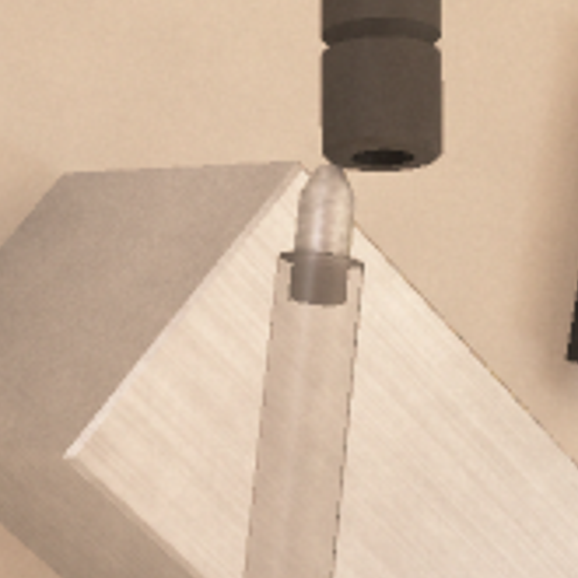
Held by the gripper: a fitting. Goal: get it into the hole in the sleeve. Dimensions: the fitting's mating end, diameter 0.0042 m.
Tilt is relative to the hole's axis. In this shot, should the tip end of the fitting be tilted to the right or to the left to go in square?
It should be tilted to the left.

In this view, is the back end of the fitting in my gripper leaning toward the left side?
Yes

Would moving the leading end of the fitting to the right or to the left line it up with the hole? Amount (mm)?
4 mm right

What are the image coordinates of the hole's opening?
(382, 157)

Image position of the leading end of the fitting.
(330, 167)

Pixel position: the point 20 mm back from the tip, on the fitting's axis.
(302, 437)

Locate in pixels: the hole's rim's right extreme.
(414, 157)

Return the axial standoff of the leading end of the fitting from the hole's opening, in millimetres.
1

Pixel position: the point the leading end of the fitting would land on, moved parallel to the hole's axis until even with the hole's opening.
(330, 153)

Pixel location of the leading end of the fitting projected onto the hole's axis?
(382, 171)
